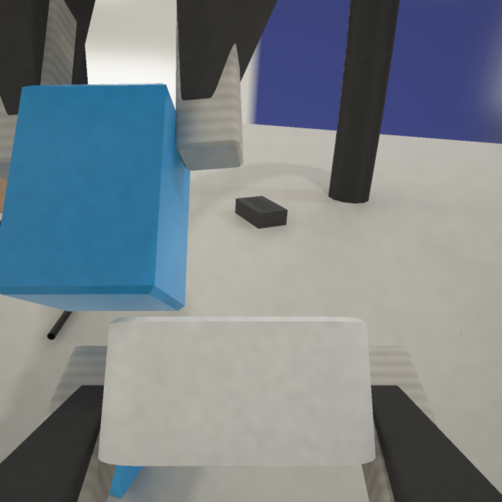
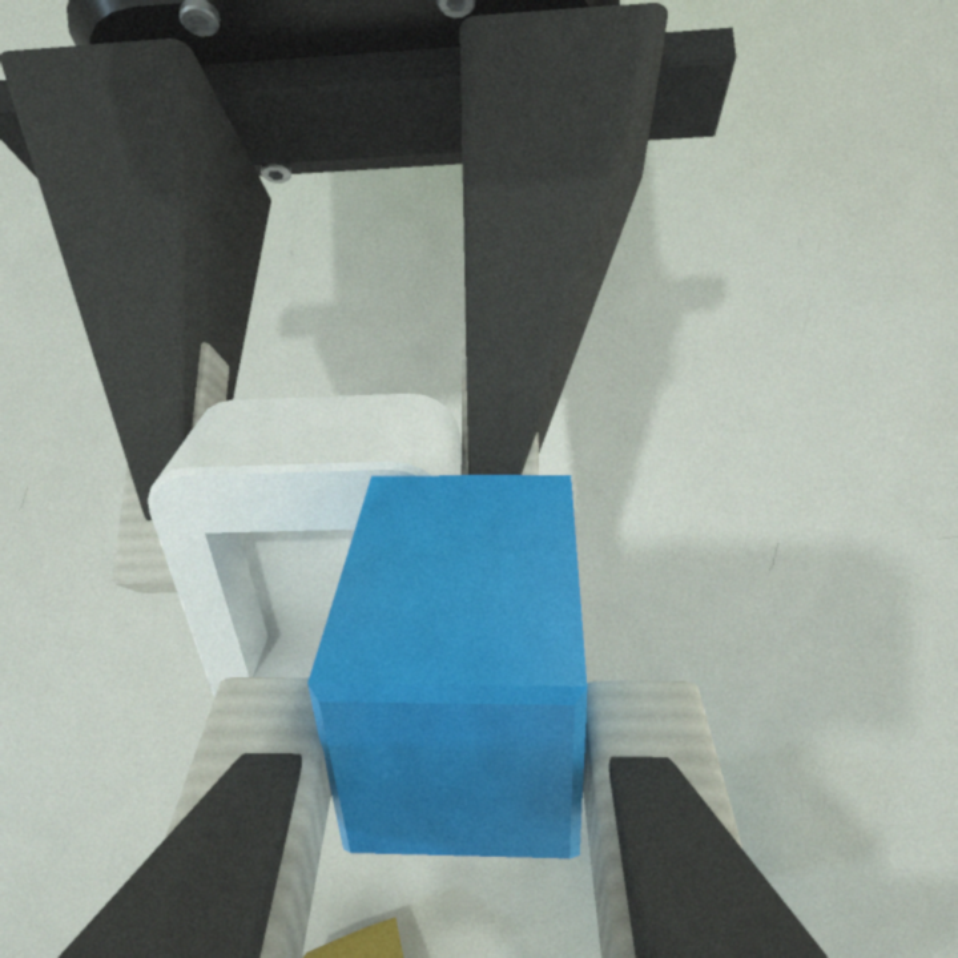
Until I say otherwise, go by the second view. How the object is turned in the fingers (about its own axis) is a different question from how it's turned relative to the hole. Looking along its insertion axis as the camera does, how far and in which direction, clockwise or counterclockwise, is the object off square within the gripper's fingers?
It's 3° counterclockwise off square in the fingers.
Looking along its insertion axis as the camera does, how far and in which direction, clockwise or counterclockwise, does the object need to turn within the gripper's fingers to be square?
It needs to turn 3° clockwise in the fingers.
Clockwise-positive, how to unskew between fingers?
+3°
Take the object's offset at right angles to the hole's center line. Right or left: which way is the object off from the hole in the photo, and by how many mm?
Right, 15 mm
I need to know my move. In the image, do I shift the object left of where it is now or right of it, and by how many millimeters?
Left of it, 15 mm
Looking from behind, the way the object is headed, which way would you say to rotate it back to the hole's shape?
Counterclockwise.
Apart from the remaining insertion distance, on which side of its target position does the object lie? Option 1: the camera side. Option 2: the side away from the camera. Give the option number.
1
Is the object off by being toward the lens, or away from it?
Toward the lens, 15 mm.
